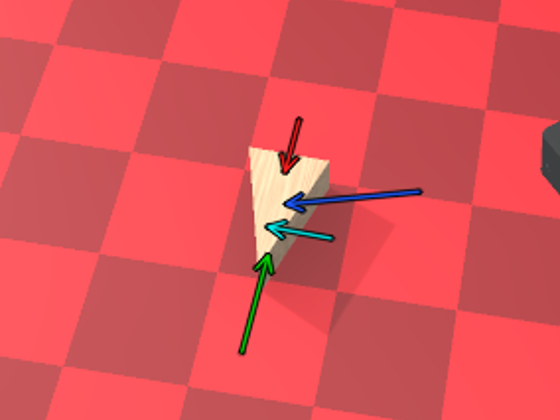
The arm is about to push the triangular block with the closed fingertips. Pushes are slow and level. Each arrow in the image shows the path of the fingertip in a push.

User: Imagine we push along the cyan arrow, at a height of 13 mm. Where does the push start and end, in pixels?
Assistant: From [331, 238] to [268, 226]

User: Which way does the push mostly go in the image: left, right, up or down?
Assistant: left

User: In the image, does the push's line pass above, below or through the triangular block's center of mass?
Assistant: Below it

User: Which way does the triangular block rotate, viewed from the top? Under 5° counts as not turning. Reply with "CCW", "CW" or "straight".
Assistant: CW
